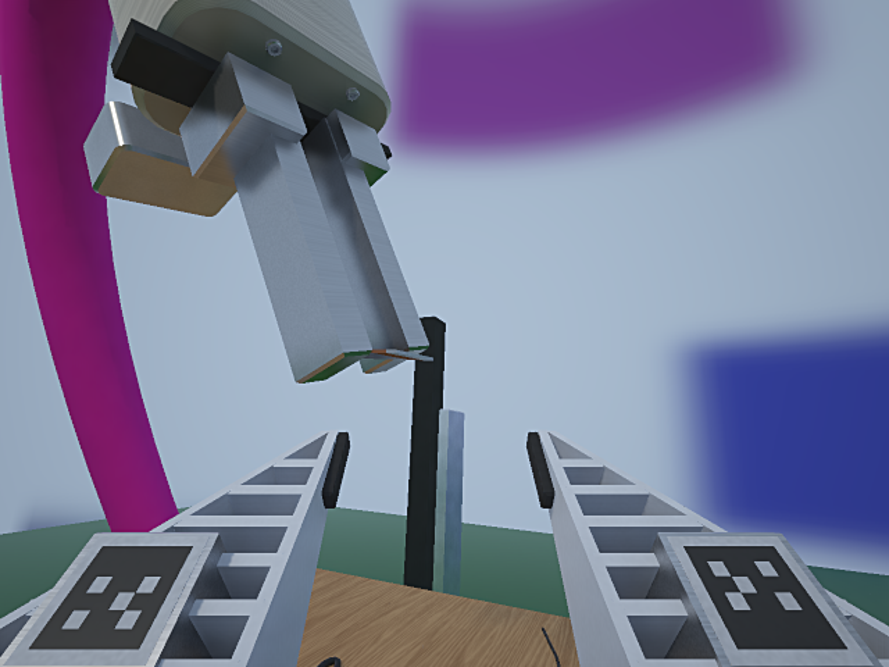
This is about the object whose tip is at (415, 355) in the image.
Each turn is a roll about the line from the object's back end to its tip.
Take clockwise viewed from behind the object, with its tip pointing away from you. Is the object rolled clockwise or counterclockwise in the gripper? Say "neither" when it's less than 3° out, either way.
Counterclockwise

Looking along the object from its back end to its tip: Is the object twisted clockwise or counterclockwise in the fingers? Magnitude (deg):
11° counterclockwise

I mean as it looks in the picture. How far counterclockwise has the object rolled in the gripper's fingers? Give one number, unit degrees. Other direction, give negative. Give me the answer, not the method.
-11
